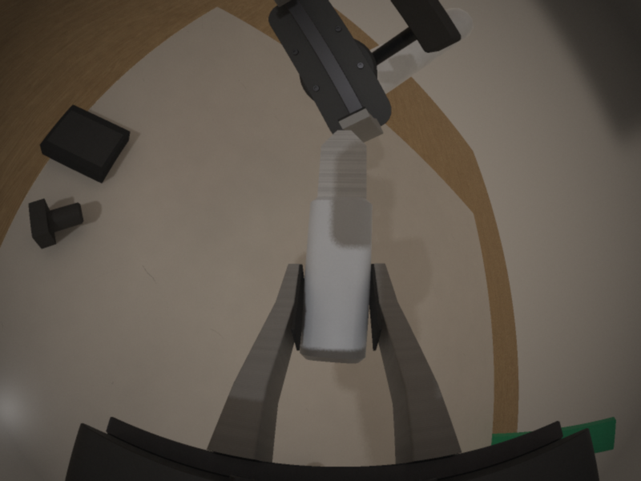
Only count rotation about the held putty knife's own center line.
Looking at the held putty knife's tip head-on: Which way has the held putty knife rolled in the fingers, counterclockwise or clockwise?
Clockwise
